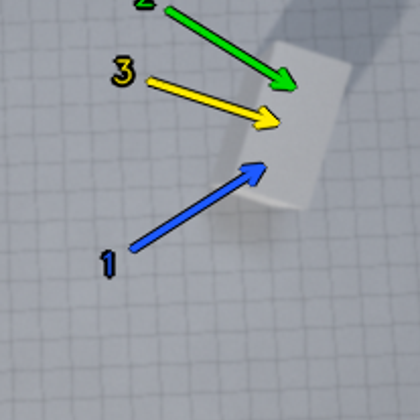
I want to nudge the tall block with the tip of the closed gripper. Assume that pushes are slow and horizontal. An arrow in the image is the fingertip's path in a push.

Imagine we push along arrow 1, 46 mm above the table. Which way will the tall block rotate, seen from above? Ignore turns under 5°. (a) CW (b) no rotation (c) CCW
c
